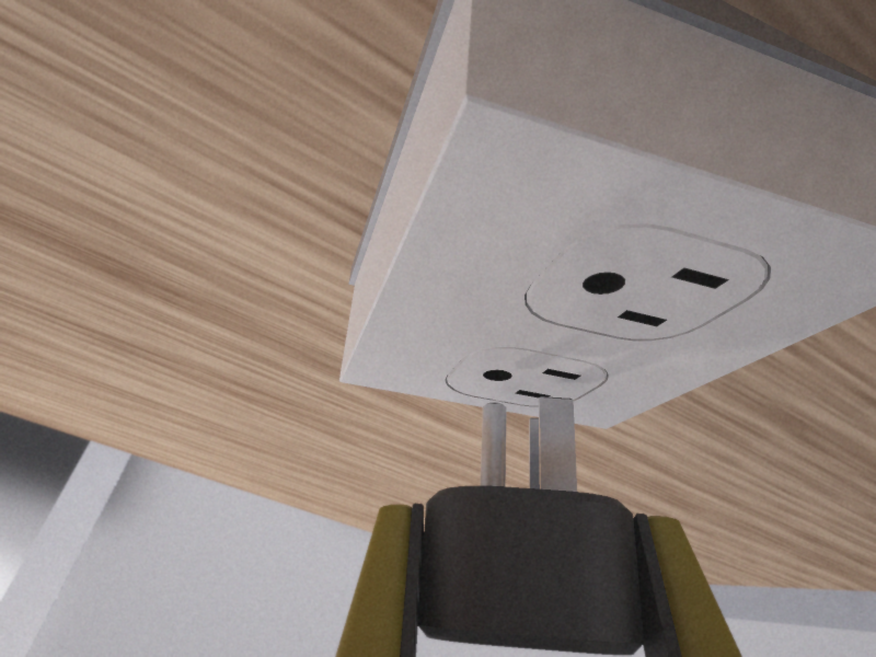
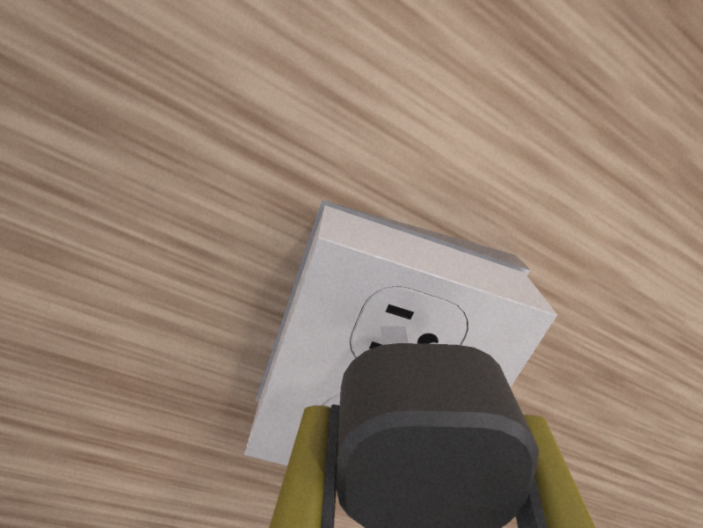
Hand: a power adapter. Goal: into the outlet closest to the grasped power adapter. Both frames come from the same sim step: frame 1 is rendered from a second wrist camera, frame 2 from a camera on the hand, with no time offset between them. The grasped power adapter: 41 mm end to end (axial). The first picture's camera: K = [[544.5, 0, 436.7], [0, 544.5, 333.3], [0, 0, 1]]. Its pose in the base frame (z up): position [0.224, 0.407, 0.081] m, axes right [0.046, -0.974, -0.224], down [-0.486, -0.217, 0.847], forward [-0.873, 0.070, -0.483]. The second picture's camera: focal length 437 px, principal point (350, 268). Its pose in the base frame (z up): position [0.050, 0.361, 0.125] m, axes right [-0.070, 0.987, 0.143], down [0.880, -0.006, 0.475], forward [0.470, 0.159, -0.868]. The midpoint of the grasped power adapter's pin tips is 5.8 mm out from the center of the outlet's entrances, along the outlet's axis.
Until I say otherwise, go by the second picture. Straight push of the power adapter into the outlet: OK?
No. Roll the power adapter 18° clockwise, as seen from its tail end. Then guide it straight in.
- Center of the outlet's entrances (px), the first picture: (523, 380)
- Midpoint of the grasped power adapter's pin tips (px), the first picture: (523, 407)
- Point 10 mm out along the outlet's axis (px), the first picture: (524, 427)
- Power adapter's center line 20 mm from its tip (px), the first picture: (524, 510)
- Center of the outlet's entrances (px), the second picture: (408, 335)
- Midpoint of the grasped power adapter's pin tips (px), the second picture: (410, 348)
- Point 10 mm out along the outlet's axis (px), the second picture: (412, 358)
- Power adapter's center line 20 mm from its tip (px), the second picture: (420, 402)
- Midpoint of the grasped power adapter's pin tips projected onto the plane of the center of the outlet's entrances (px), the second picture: (408, 335)
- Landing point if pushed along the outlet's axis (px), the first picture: (523, 380)
